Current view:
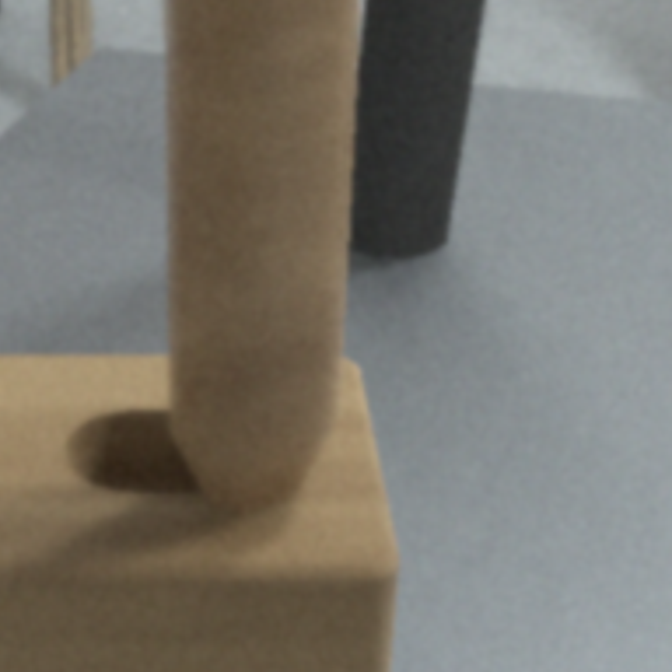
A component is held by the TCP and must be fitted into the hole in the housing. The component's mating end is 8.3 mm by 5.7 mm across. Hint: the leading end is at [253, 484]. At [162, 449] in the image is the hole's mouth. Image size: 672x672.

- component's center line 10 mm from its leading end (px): [256, 306]
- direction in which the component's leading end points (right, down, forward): [0.01, 0.89, 0.46]

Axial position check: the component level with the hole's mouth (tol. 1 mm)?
yes
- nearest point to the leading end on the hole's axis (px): [162, 442]
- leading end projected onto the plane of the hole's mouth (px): [253, 490]

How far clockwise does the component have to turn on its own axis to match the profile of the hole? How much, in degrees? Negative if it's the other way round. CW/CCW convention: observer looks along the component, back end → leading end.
29.5

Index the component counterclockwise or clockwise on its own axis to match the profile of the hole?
clockwise

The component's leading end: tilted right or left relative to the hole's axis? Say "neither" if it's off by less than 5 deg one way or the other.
neither

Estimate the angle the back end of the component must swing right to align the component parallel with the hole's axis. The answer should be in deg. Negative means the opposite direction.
0.6

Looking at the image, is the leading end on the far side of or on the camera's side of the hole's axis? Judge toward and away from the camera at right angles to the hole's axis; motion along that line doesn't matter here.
camera's side
